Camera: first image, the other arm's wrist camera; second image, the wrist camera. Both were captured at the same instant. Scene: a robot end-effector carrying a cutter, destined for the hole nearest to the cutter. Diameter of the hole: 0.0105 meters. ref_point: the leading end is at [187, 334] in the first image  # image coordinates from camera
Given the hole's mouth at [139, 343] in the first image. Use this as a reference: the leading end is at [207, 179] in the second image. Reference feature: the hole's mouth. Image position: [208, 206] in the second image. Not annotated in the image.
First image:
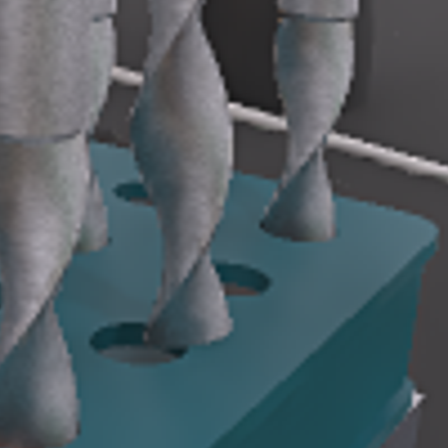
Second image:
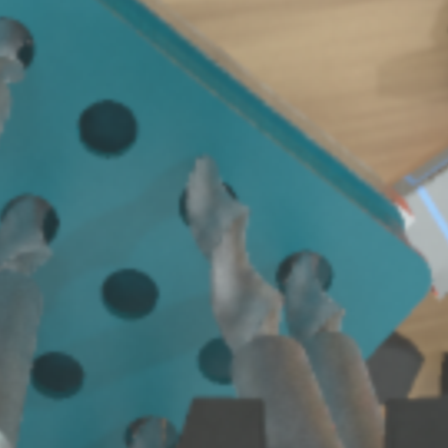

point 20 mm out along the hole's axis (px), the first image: [148, 163]
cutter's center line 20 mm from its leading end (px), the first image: [182, 164]
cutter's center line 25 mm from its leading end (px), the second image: [231, 254]
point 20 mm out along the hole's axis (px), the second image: [214, 254]
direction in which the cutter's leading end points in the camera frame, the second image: [-0.24, -0.30, 0.92]
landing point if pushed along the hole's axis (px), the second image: [207, 178]
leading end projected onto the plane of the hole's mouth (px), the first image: [186, 341]

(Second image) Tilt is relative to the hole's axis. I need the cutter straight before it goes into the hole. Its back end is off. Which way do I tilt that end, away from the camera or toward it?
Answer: Toward the camera.

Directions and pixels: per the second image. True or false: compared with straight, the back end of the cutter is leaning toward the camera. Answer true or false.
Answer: false

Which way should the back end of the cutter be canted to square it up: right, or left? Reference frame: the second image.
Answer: It should be canted left.

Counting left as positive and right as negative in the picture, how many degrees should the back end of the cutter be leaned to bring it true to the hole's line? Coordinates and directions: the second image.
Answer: 5.2°

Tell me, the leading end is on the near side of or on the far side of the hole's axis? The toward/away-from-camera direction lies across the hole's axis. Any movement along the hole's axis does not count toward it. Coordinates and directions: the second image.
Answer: near side

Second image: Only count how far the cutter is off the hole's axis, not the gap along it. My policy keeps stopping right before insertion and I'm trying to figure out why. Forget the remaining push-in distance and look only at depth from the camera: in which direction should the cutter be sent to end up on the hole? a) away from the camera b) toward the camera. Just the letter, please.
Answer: a

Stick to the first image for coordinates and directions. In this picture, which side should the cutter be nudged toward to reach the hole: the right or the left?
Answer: It should be nudged toward the left.
